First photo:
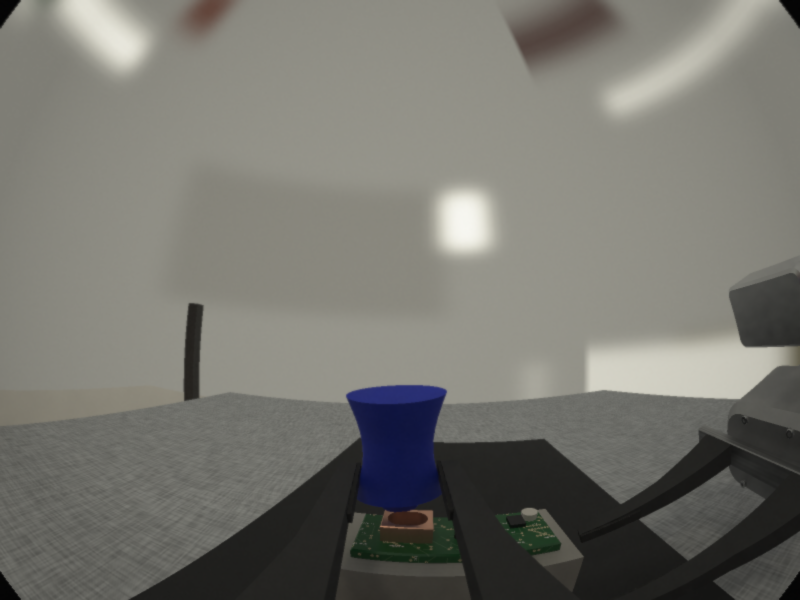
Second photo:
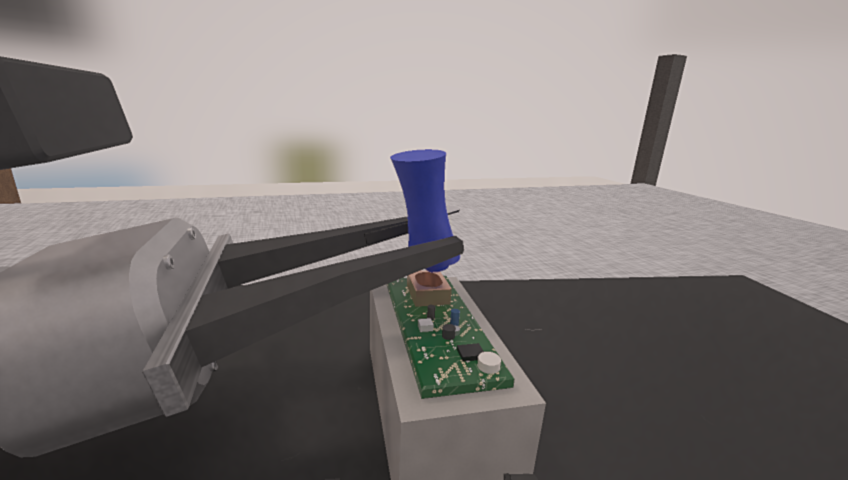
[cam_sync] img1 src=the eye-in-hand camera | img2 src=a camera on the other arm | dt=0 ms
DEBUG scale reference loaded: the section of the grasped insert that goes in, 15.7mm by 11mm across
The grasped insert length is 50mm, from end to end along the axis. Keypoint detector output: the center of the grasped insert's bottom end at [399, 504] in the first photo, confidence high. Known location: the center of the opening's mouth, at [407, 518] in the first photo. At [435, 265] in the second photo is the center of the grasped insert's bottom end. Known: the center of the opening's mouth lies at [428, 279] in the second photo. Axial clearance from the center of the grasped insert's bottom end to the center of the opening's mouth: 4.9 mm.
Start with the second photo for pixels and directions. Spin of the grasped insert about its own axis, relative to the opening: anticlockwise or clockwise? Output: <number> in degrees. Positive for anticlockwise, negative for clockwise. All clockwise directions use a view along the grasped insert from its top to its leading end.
+11

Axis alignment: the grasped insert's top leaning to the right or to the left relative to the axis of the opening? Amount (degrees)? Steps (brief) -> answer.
Leading end at [435, 265]
50 mm back along its center line: [417, 155]
If it were straight, that would be at [442, 153]
The difference has a component of 24.7 px to the left
At about 2.43 px/mm, that's 24.7 / 2.43 = 10.2 mm
Its top leans asin(10.2 / 50) = 12° that way, so its leading end points to the right
Answer: Left, 12 deg

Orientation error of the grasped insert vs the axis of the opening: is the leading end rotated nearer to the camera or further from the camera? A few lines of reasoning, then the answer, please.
If it were straight, the grasped insert would be seen about 67° from end-on
It's seen about 66° from end-on
Its top leans 67 - 66 = 1° nearer to the camera, so its leading end points further from the camera
Answer: Further

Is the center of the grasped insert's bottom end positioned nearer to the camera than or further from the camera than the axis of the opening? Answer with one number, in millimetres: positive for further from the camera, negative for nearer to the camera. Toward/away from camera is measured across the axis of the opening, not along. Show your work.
The second photo: leading end at [435, 265], opening at [428, 279]
The first photo: leading end at [399, 504], opening at [407, 518]
Let g be the gap along the axis, d the offset away from the second photo's camera, and s the offset to the right in the second photo
s ≈ 2.7 mm
In the second photo it looks 6.3 mm out along the axis: 0.91 g + 0.42 d = 6.3
In the first photo it looks -3.4 mm across the axis (right is positive): -0.95 d + 0.31 s = -3.4
Solving: g = 4.9 mm, d = 4.5 mm
Answer: +4.5

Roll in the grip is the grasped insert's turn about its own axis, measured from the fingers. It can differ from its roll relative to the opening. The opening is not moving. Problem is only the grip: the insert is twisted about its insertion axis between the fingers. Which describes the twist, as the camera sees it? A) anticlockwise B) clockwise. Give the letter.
A
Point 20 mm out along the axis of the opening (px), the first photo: [409, 476]
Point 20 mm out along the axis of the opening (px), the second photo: [430, 236]
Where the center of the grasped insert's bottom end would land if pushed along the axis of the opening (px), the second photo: [434, 275]
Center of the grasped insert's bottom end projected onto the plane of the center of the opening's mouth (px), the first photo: [399, 513]

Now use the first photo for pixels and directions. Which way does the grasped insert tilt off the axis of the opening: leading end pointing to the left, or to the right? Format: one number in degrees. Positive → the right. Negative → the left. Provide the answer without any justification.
+2

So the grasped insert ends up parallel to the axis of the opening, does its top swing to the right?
Yes
